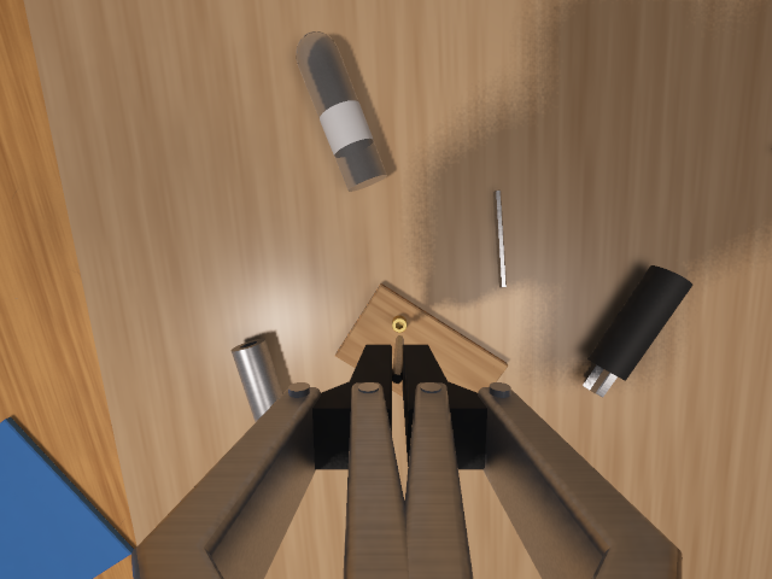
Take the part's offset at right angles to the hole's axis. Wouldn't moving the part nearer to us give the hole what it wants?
Yes

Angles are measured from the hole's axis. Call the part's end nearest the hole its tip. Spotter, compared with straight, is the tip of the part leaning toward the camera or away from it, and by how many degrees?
Away from the camera, 2°

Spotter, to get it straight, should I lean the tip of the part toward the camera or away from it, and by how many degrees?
Toward the camera, 2°

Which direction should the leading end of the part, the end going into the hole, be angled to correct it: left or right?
left

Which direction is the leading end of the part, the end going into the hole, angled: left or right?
right
